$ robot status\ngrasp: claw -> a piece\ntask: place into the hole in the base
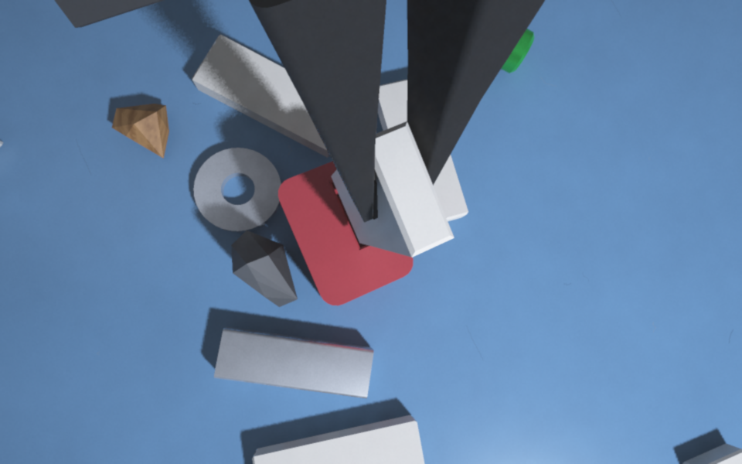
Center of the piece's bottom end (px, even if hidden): (357, 204)
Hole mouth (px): (359, 208)
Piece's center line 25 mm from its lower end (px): (367, 201)
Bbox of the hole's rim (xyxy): [331, 170, 387, 247]
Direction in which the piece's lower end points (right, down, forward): [-0.18, -0.04, 0.98]
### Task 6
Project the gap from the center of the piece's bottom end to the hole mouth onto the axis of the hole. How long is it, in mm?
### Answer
Unclear when looking along the axis: roughly 0 to 17 mm. A side view would settle it.
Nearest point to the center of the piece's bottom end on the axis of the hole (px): (361, 203)
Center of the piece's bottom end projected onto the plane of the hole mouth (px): (355, 209)
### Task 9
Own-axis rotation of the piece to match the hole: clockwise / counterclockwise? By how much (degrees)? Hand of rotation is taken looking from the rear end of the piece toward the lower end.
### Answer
0.7° clockwise
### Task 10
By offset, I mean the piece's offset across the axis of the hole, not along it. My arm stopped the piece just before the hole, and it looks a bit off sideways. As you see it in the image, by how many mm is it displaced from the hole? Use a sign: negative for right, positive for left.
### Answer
+2 mm
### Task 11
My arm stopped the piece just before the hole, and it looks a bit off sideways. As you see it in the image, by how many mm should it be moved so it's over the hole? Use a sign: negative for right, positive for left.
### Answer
-2 mm
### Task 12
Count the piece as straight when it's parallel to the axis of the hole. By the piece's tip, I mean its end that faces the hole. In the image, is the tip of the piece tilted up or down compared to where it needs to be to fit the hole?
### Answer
up
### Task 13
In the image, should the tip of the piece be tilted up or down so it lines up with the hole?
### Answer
down
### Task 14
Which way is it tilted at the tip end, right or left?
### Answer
left
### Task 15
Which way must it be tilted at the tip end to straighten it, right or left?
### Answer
right
